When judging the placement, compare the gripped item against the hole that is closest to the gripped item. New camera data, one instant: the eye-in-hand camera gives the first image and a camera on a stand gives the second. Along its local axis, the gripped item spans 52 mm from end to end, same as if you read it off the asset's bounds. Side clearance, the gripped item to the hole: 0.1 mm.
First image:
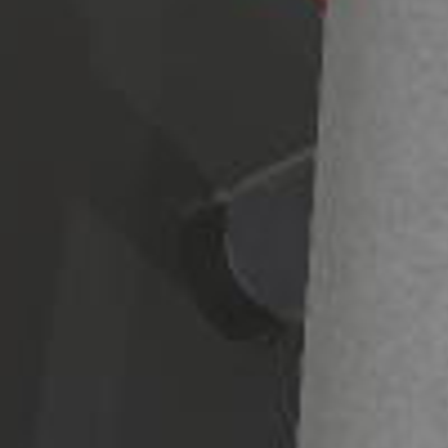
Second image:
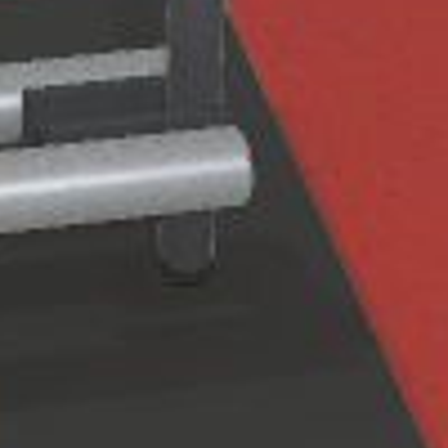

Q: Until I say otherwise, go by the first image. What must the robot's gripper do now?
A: It's lined up and straight, so slide it straight in.
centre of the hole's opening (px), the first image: x=236, y=268
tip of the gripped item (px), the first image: x=257, y=258
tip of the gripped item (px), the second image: x=186, y=261
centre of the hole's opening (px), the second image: x=186, y=270
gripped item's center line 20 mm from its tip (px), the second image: x=191, y=140
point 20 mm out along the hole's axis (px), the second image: x=191, y=149
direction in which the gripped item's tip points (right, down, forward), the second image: [-0.03, 0.92, 0.39]
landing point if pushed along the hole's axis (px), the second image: x=185, y=270
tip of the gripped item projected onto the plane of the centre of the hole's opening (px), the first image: x=236, y=269
